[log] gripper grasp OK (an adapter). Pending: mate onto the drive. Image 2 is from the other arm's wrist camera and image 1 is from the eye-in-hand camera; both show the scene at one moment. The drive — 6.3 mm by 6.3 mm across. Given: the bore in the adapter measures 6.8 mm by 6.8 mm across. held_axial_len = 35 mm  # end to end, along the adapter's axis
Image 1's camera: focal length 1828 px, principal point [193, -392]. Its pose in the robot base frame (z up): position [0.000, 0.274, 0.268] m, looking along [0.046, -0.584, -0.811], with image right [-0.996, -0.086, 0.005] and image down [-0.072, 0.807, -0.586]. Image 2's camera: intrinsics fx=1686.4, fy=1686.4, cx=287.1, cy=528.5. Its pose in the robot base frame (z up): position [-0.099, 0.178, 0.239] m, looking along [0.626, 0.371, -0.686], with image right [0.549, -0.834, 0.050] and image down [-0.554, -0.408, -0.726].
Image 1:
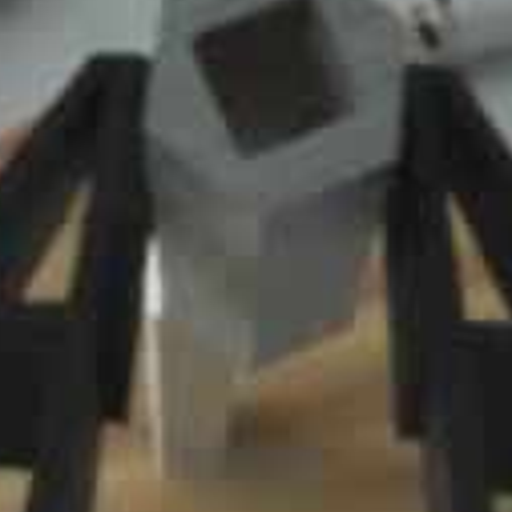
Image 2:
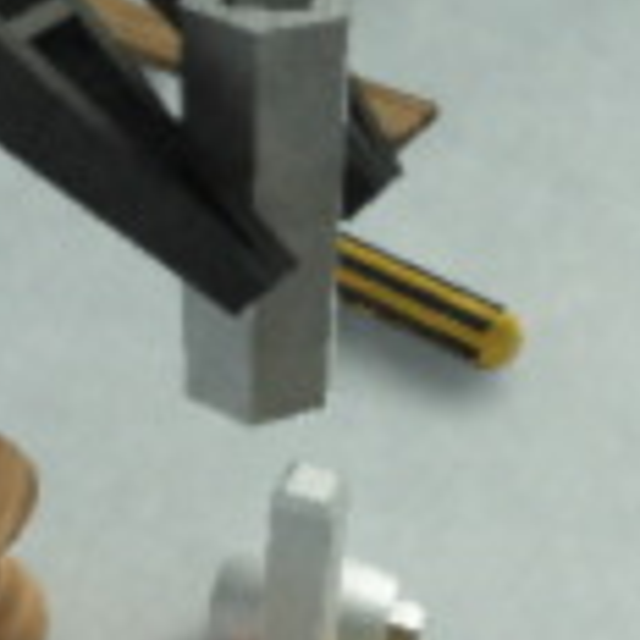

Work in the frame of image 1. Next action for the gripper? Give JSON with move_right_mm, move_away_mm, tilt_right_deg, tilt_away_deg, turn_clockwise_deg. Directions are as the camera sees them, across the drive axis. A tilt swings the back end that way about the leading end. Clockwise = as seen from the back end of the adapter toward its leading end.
{"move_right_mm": -4.8, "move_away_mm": 3.3, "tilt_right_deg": 1, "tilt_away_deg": 2, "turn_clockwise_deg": 14}
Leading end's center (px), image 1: [261, 262]
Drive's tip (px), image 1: [190, 265]
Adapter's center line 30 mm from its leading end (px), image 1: [273, 109]
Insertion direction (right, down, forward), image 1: [-0.01, 0.59, 0.81]
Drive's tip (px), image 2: [311, 482]
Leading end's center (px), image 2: [259, 380]
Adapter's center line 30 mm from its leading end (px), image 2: [266, 59]
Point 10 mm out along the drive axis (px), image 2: [318, 399]
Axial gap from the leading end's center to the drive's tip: 13.7 mm
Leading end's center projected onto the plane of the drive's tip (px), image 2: [253, 496]
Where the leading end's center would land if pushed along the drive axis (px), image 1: [254, 318]

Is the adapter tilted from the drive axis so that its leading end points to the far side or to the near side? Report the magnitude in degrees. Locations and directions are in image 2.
Near side, 1°
